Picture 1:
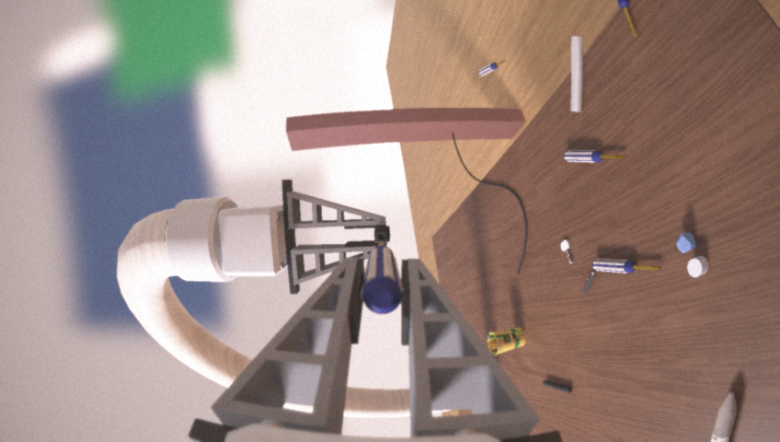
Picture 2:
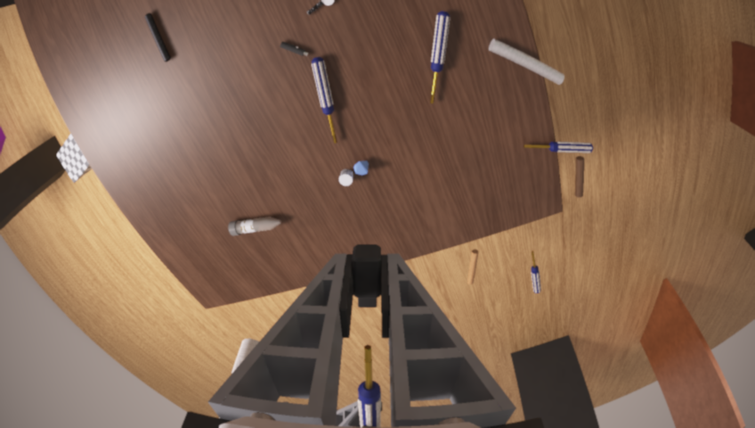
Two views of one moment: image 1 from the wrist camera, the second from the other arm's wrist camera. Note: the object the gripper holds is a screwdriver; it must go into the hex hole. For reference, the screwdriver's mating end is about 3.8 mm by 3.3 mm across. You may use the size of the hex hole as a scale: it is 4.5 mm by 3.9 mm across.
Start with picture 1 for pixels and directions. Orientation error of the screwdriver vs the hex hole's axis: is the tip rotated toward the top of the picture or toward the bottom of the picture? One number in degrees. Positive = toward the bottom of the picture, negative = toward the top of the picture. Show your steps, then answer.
Tip at (381, 244)
50 mm back along its center line: (381, 263)
If it were straight, that would be at (377, 263)
The difference has a component of 0.1 px toward the top of the picture
At about 2.18 px/mm, that's 0.1 / 2.18 = 0.0 mm
Its tail end leans asin(0.0 / 50) = 0° that way
So: 0
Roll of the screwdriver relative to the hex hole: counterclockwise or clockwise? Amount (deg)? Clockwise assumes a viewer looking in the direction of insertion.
Hard to tell from this view: probably between 17° clockwise and 22° counterclockwise. I'd look again from closer, or from another side.
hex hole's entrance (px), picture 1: (381, 236)
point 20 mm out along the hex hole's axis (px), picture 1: (380, 241)
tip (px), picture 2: (367, 347)
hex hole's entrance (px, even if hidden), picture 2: (367, 301)
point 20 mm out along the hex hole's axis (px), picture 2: (368, 335)
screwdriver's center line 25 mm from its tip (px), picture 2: (368, 376)
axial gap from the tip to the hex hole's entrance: 29.0 mm
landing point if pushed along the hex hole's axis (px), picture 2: (366, 299)
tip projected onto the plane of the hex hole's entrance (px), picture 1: (383, 237)
